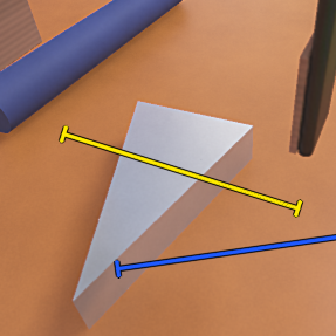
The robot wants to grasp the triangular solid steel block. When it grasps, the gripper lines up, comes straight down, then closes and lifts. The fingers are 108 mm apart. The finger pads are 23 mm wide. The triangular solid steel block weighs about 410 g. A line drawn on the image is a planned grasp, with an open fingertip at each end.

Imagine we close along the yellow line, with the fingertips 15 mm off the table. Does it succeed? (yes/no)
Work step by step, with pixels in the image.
Open fingertips: (63, 134) and (298, 208)
Way in: clear.
The fingers overlap it by 5 mm from their tips.
Width at the pads: 44 mm
Once gripped, the pads press on it about 15° from head-on.
Weight: about 410 g
Center of mass: (166, 176), 1 mm horizontally from the middle of where it's gripped
The pads can hold that.
Answer: yes
